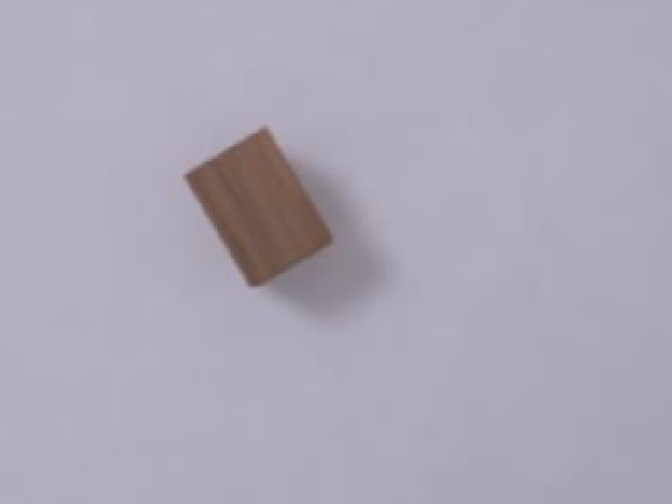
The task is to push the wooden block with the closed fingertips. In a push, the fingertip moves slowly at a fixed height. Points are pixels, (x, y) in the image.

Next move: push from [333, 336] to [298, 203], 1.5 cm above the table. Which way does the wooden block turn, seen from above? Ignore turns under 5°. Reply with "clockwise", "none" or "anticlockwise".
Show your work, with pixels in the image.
In the image, it goes mostly up.
The center of mass is at [262, 211].
The push's line passes right of the center of mass.
Pushing up, right of the center of mass, turns it counterclockwise.
Answer: anticlockwise
